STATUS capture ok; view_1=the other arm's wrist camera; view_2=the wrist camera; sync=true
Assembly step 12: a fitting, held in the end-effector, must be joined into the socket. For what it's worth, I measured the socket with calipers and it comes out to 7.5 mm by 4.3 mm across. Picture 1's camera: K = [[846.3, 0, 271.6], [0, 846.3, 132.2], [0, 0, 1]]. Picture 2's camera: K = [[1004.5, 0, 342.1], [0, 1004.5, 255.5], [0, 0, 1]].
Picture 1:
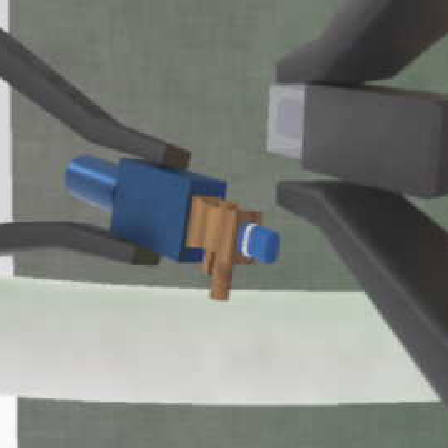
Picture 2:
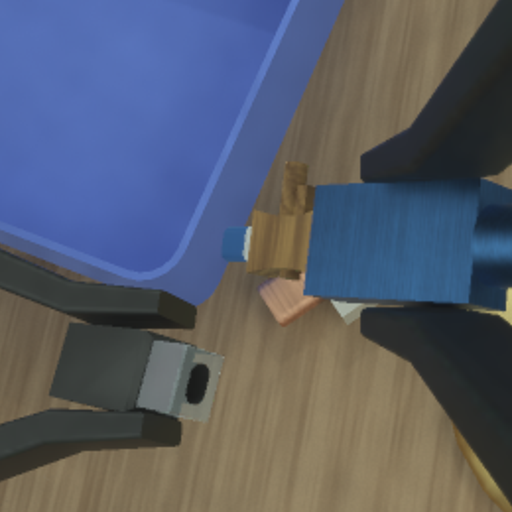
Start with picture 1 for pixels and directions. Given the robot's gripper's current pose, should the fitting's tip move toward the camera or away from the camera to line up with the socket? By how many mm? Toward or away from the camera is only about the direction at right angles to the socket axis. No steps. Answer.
Toward, 6.3 mm
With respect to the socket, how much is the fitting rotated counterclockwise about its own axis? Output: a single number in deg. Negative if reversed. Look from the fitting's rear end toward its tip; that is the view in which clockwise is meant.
8.6
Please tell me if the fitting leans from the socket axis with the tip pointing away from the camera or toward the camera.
Toward
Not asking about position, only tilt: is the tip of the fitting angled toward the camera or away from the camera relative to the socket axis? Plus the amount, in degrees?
Toward, 4.3 degrees
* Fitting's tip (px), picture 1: (272, 248)
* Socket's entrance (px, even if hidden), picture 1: (285, 117)
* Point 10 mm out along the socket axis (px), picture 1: (251, 110)
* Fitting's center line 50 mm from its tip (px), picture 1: (146, 200)
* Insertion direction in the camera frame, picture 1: [0.67, 0.14, -0.73]
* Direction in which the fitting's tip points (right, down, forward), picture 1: [0.61, 0.13, -0.78]
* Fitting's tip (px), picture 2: (228, 244)
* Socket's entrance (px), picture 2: (197, 383)
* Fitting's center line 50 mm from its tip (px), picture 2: (453, 245)
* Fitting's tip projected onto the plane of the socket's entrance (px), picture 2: (227, 244)
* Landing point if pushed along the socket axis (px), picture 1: (273, 248)
